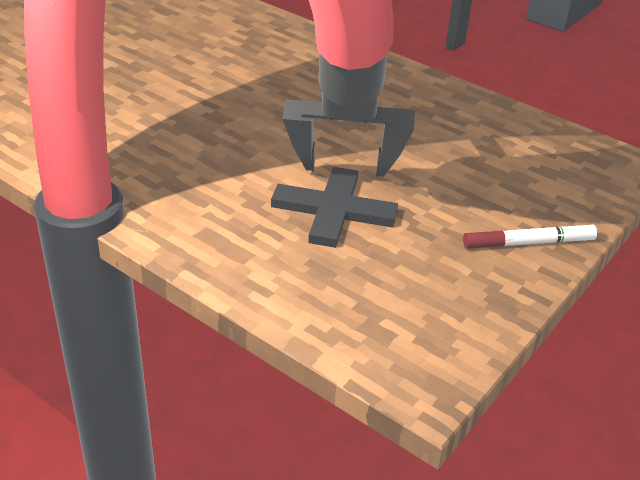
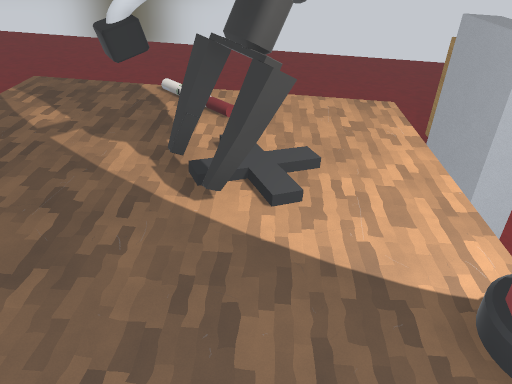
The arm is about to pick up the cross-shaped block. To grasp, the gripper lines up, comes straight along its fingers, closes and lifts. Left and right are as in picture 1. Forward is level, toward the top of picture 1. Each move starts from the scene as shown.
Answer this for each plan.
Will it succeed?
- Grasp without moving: Yes.
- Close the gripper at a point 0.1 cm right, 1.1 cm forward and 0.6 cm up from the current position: No.
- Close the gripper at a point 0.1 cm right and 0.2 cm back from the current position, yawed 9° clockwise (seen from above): Yes.
